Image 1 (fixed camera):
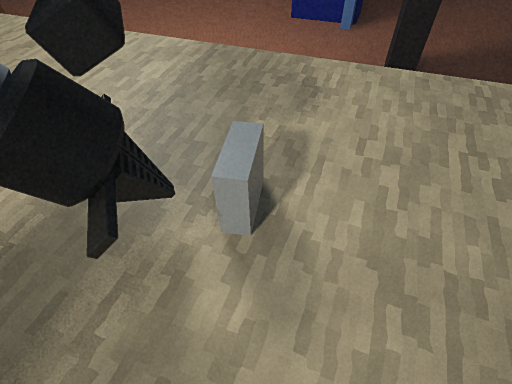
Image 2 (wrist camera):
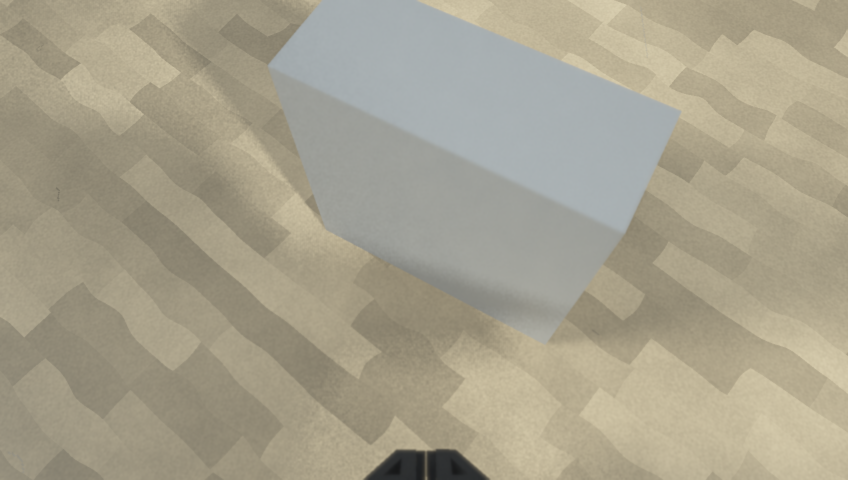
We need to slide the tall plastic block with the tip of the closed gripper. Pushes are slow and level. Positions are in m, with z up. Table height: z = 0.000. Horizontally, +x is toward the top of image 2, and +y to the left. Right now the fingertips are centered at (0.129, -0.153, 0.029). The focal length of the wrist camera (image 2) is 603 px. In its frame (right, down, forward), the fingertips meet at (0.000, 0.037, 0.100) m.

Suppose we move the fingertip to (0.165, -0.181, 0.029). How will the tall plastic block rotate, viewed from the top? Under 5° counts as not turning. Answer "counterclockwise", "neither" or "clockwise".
counterclockwise

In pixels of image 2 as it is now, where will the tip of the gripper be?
(573, 257)

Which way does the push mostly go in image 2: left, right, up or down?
up

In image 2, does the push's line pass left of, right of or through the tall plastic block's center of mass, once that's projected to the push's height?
Right of it
